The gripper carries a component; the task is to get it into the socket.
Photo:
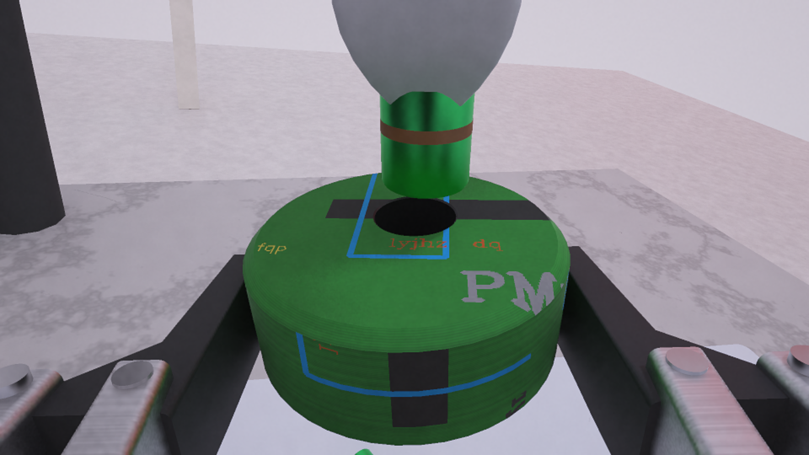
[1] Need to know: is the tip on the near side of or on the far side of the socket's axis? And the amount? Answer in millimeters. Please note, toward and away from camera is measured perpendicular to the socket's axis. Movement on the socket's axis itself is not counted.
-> 3.2 mm to the near side

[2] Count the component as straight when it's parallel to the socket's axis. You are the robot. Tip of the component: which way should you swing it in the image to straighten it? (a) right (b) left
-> a

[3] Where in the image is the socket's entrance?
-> (415, 214)

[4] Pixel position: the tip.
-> (425, 180)

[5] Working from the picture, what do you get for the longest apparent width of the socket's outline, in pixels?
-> 81

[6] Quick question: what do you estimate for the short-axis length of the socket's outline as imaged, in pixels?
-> 39

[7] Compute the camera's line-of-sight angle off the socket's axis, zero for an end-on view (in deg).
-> 62

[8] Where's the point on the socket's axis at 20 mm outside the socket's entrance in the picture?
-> (412, 108)

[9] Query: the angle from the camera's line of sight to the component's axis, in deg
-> 66

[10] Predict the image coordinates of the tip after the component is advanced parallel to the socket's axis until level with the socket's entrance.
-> (425, 222)

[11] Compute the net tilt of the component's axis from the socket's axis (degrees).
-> 2
